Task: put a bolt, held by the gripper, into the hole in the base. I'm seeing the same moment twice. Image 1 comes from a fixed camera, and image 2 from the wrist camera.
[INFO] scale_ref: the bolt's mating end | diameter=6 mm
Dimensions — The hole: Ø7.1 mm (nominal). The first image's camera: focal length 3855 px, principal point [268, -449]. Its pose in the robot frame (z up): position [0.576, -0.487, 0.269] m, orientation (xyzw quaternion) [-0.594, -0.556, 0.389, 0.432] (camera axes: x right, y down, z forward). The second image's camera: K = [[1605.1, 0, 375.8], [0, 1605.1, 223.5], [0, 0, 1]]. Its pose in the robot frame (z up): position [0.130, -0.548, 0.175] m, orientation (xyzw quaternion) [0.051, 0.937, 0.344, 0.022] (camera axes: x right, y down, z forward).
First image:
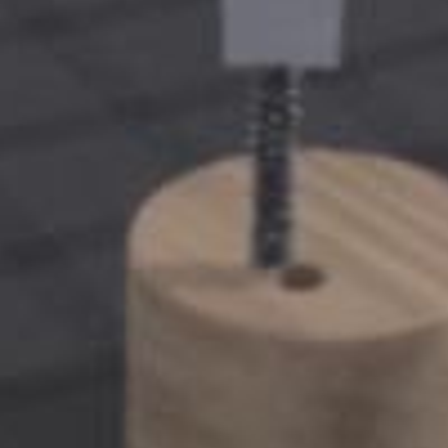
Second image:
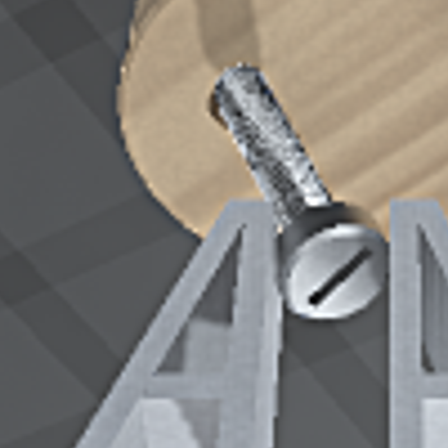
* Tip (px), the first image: [270, 267]
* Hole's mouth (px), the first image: [299, 277]
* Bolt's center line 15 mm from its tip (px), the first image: [273, 145]
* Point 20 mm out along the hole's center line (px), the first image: [302, 131]
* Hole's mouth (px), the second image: [239, 106]
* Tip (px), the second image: [238, 86]
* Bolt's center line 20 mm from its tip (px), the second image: [295, 193]
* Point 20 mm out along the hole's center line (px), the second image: [225, 222]
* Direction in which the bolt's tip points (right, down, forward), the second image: [-0.35, -0.60, 0.72]
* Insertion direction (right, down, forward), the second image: [0.01, -0.65, 0.76]
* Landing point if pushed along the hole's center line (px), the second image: [239, 80]
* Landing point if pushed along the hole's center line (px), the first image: [270, 275]
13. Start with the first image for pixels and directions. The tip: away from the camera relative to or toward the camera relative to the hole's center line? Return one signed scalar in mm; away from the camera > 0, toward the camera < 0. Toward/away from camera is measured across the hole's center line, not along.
0.2
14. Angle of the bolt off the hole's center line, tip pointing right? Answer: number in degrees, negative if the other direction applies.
0.0
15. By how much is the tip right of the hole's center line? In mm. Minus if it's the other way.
-3.5
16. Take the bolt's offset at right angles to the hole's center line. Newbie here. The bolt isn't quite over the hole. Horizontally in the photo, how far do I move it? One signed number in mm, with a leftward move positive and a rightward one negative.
-3.5 mm
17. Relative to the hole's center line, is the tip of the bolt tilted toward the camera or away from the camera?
Toward
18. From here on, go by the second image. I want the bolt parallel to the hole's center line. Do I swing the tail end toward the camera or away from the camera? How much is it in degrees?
3.7° away
